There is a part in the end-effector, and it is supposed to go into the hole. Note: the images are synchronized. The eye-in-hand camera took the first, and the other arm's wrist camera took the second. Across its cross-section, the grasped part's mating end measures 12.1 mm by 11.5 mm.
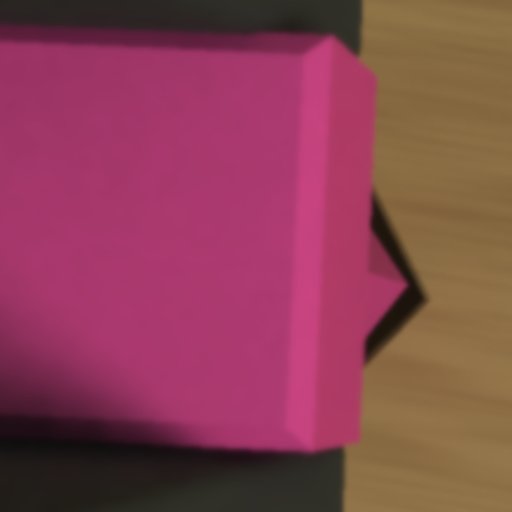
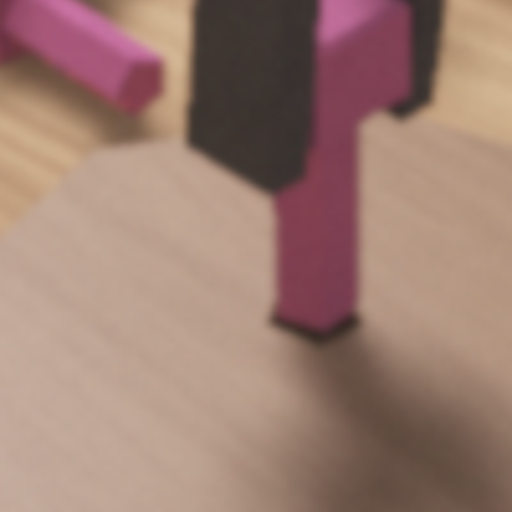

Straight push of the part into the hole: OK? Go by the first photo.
Not yet. Swing the part's back end 3° left, pivoting on its tip. Twist it 7° clockwise, as seen from its back end. Then guide it straight in.
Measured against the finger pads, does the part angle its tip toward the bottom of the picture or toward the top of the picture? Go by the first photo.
down
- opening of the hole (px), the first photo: (315, 281)
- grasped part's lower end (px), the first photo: (308, 280)
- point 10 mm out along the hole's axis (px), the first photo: (277, 278)
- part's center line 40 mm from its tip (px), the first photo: (154, 243)
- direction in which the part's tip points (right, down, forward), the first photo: [0.02, 0.01, 1.00]
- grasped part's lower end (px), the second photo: (315, 304)
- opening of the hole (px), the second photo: (315, 312)
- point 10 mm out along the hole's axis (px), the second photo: (318, 254)
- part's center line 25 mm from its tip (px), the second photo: (313, 154)
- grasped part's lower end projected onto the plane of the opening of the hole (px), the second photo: (315, 312)
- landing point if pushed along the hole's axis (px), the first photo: (314, 280)
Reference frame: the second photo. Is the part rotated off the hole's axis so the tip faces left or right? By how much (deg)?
right, 3°
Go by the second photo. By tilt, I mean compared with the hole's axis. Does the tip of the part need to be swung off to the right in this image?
No.
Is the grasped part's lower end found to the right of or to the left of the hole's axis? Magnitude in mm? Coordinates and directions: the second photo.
right, 0.1 mm
